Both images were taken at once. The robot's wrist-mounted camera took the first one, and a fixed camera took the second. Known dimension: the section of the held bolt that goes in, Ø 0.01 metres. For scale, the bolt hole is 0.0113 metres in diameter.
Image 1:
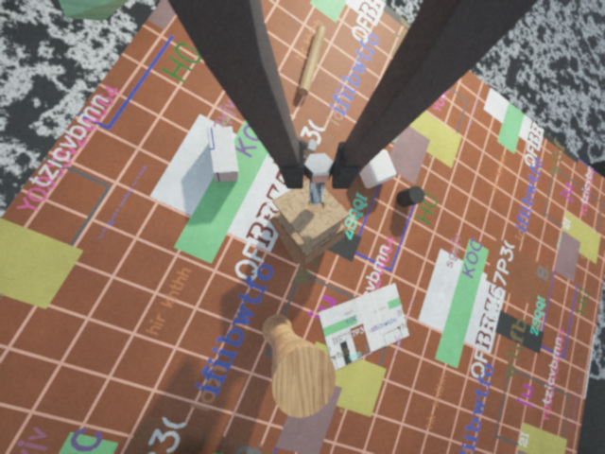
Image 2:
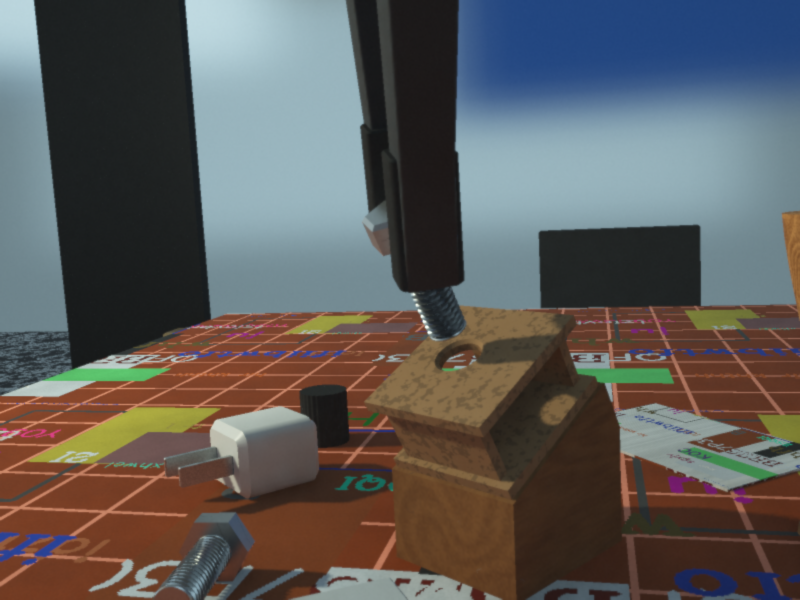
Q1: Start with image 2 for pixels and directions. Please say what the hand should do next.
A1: It's lined up and straight, so slide it straight in.
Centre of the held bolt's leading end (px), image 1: x=315, y=199
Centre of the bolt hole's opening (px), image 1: x=315, y=205
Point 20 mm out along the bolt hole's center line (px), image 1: x=317, y=187
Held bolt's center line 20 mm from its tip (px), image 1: x=317, y=180
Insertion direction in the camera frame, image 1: [0.00, 0.48, 0.88]
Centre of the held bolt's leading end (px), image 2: x=448, y=330
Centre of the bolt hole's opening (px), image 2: x=458, y=354
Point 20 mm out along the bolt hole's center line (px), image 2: x=429, y=288
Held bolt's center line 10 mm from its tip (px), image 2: x=433, y=297
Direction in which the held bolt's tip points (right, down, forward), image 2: [0.37, 0.82, 0.44]
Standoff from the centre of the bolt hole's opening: 8 mm
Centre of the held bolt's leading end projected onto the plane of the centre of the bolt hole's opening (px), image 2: x=458, y=354
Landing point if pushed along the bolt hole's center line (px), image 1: x=315, y=205
